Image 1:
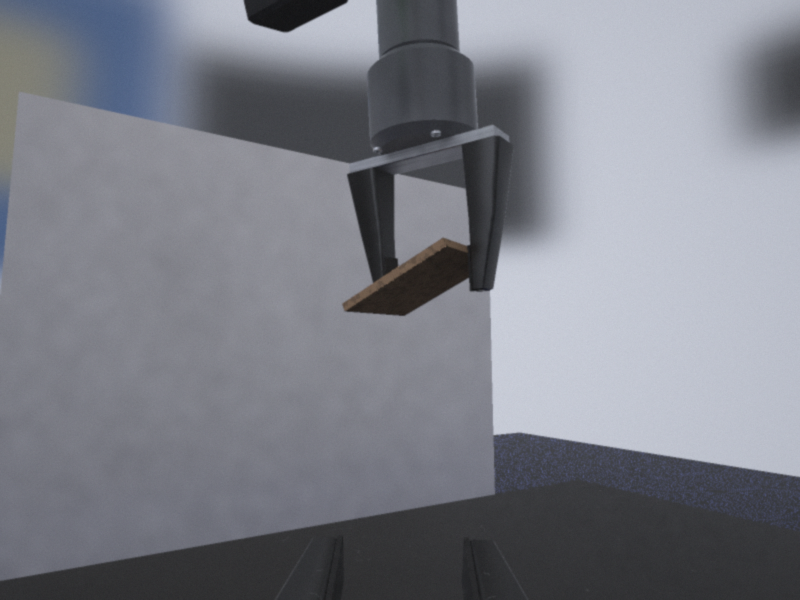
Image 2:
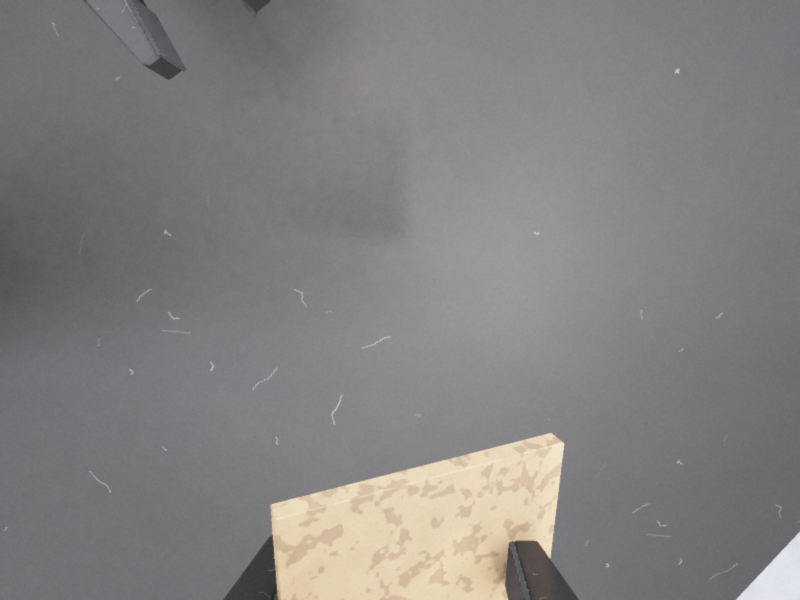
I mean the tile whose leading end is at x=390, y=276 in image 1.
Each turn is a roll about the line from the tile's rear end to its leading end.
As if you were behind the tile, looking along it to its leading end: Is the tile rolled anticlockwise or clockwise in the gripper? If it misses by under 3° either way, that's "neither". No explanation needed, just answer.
Clockwise

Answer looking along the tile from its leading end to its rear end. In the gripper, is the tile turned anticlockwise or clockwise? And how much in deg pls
Anticlockwise, 24°

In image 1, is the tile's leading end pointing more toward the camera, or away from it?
Toward

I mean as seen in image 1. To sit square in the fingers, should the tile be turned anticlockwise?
No

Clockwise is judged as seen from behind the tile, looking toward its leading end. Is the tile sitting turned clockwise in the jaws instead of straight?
Yes
